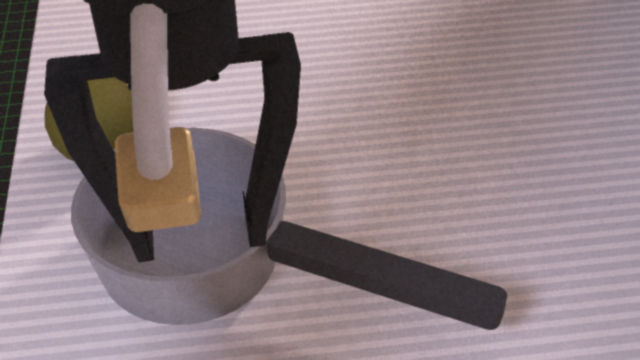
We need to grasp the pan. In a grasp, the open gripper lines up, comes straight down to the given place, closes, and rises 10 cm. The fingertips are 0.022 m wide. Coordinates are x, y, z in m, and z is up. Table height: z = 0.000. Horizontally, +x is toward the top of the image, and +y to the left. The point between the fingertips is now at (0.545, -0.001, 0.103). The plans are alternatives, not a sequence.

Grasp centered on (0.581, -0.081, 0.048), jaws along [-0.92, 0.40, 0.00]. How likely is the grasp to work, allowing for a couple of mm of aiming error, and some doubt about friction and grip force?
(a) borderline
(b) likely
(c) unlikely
a

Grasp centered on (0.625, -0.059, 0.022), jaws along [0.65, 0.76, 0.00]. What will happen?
A finger hits the pan on the way in.

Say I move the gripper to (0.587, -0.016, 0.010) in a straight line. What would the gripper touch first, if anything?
The pan
